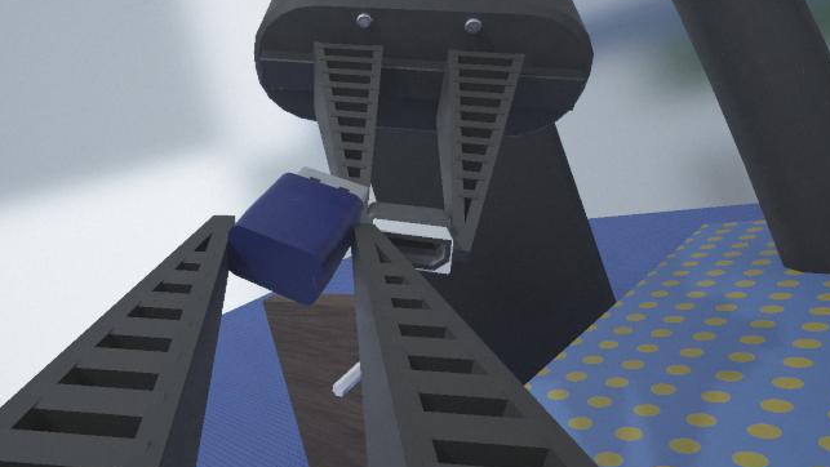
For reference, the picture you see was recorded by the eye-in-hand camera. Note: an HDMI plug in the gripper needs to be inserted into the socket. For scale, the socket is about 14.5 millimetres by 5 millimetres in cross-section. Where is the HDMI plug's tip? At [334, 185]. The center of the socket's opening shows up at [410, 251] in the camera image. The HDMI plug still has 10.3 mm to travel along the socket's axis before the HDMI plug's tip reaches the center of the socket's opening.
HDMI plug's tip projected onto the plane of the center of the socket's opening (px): [338, 177]
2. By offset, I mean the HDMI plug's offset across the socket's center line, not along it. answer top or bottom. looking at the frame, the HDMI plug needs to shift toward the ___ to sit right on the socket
bottom
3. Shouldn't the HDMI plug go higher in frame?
No
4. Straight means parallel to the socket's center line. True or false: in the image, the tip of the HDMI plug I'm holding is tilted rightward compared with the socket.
True
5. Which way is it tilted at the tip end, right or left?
right
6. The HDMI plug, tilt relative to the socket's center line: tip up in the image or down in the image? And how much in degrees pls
16 degrees up
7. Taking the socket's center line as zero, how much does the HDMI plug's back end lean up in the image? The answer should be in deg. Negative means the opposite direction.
-16
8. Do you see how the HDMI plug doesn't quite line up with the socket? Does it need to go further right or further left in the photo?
It needs to go further right.
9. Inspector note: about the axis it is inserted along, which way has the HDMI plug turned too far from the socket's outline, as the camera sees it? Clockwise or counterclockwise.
clockwise
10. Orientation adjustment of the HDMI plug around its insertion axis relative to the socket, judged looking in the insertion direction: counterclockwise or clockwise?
counterclockwise
